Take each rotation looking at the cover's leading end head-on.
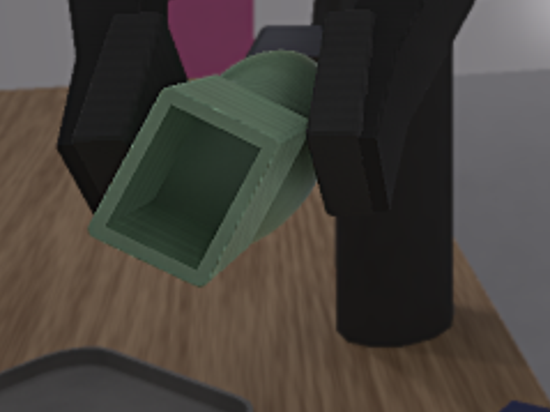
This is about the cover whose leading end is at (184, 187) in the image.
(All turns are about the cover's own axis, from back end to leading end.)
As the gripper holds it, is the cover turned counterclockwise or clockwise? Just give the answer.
Clockwise

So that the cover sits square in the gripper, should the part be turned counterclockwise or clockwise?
Counterclockwise
